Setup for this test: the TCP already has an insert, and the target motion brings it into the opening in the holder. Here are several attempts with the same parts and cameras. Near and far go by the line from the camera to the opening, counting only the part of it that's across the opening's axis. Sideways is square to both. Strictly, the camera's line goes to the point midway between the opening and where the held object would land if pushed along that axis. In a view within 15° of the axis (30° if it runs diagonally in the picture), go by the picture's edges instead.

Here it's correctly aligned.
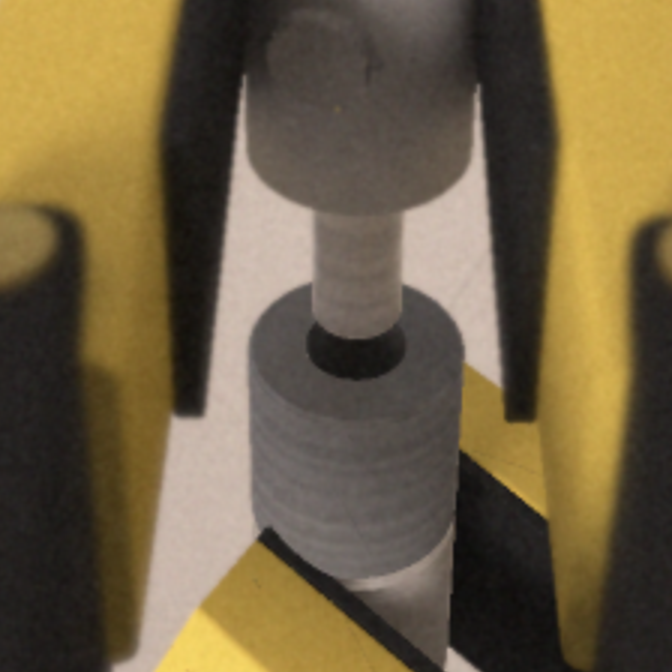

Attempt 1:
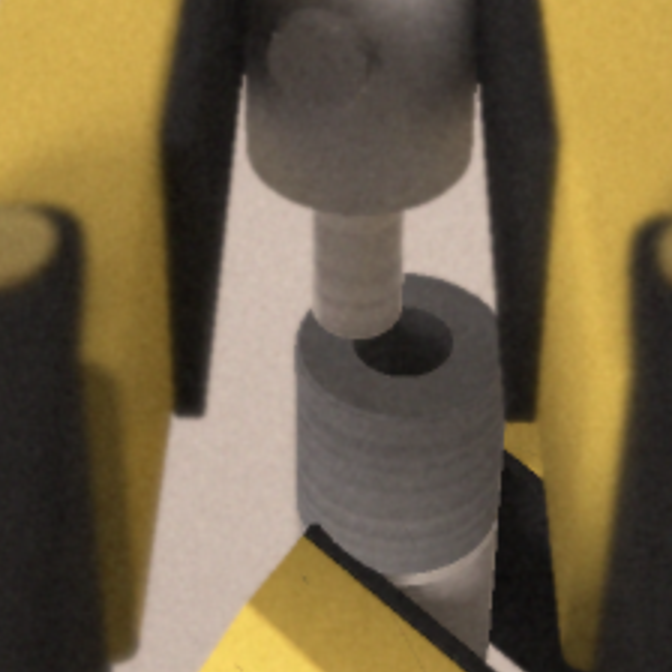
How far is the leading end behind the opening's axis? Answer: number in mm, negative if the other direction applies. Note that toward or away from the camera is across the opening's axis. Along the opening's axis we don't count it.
-0.8
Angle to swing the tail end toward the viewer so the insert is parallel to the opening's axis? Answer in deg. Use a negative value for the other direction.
0

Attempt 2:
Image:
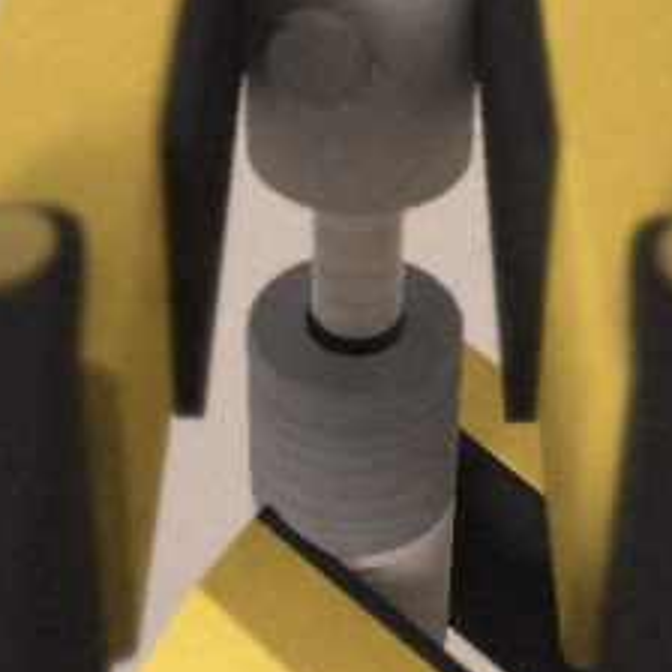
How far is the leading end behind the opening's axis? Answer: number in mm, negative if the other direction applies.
-0.3
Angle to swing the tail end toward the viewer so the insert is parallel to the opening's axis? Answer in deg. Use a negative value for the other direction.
0

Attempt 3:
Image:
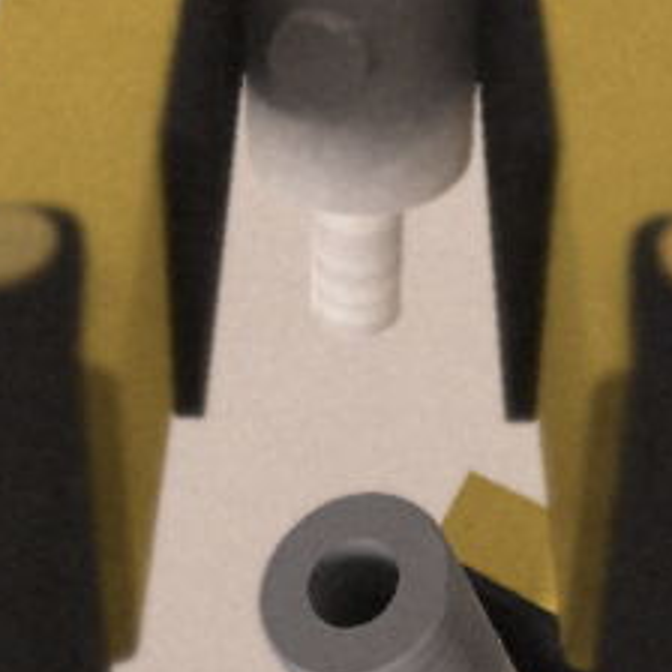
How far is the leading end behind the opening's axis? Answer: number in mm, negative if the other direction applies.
4.3
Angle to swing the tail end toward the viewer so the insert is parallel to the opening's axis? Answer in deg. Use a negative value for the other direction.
3

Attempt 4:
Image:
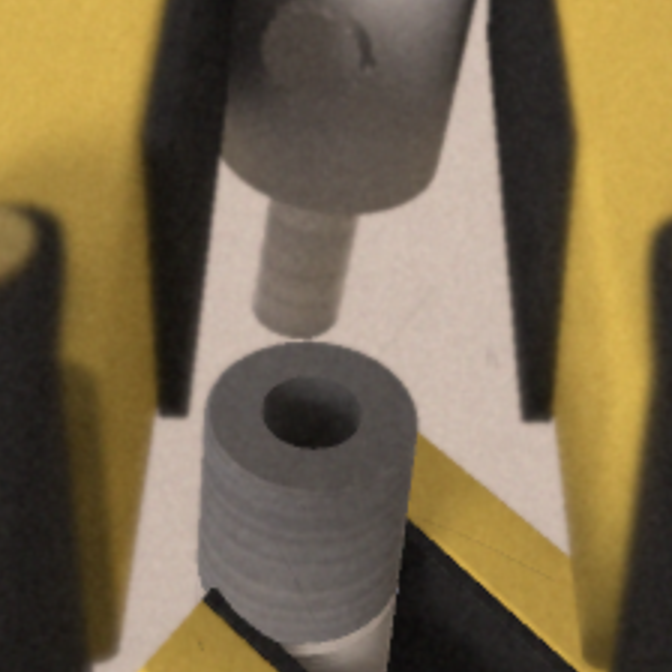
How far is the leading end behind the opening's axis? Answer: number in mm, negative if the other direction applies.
0.7
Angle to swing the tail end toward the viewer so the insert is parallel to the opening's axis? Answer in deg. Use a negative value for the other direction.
1

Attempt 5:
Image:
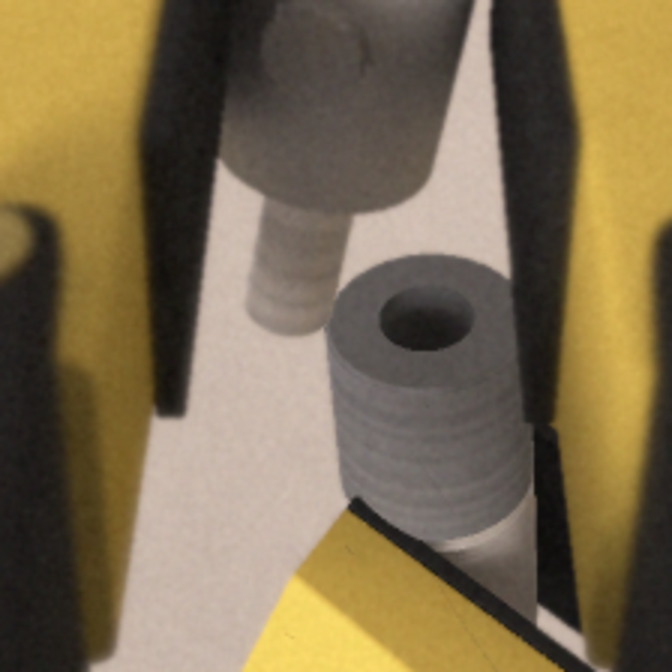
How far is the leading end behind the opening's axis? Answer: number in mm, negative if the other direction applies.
-6.4

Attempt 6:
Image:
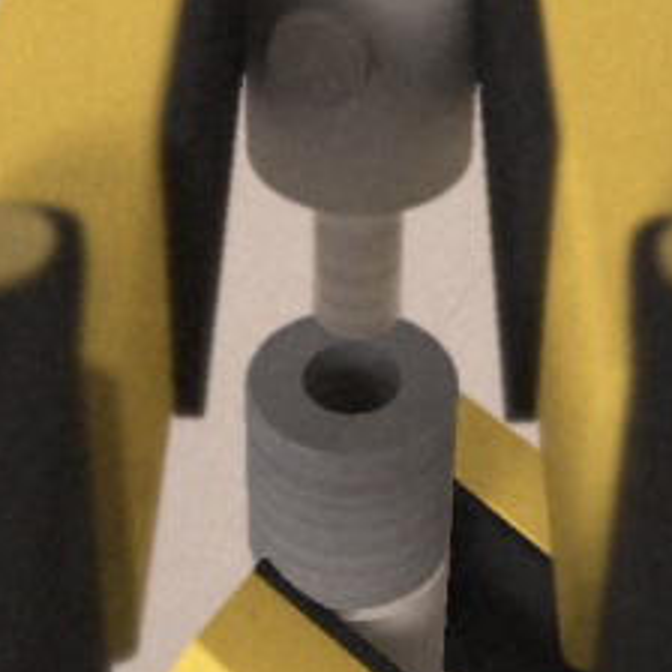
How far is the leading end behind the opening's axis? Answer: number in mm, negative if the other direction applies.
0.2
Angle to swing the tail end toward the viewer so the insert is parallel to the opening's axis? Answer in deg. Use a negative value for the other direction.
0

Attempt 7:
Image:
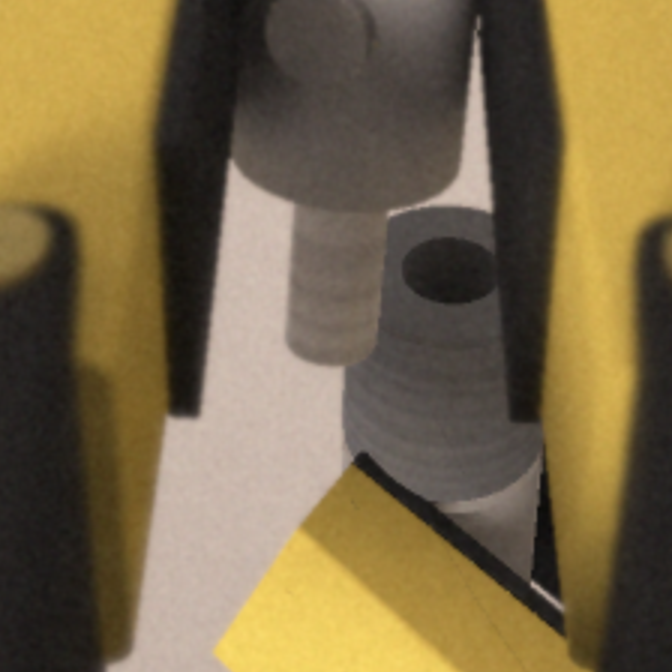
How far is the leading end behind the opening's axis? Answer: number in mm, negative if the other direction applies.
-9.2
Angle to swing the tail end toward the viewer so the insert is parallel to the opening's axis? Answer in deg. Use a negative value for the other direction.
9
